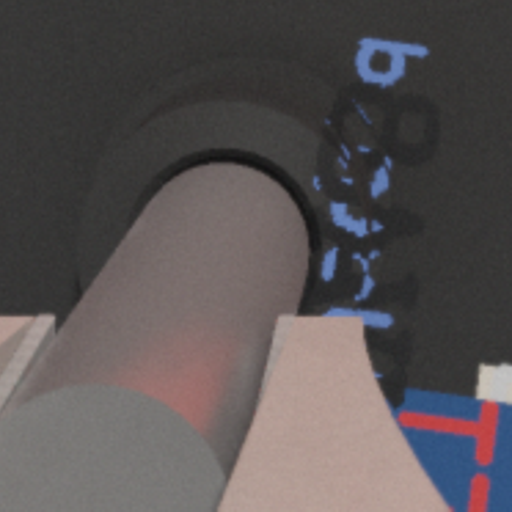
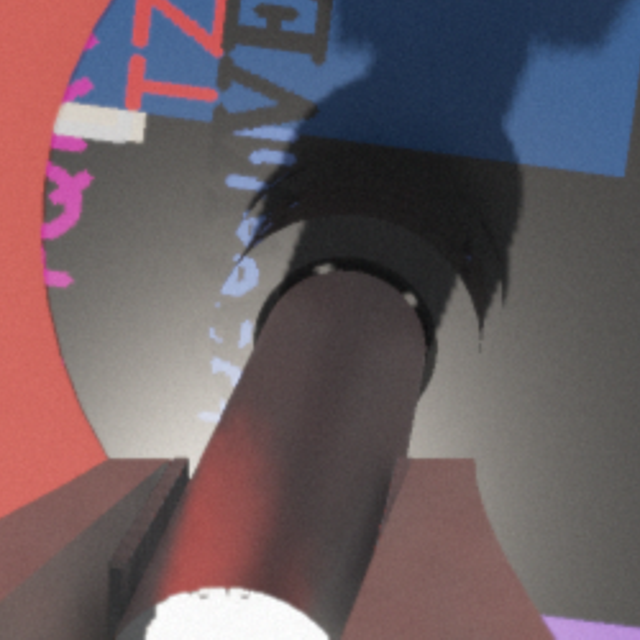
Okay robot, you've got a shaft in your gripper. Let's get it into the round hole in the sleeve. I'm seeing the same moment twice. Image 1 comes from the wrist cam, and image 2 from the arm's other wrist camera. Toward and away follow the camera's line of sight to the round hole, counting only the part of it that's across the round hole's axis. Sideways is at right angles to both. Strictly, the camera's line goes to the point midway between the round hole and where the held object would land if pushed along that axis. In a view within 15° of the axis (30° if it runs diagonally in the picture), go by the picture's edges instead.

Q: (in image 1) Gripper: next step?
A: It's lined up and straight, so guide it straight in.
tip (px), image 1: (221, 253)
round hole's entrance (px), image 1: (222, 249)
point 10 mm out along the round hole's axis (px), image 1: (206, 284)
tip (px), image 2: (343, 350)
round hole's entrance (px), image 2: (345, 346)
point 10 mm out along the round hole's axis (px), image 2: (330, 391)
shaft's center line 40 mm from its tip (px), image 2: (263, 592)
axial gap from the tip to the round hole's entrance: 1 mm
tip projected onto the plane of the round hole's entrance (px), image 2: (345, 345)
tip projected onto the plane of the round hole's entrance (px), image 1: (222, 250)
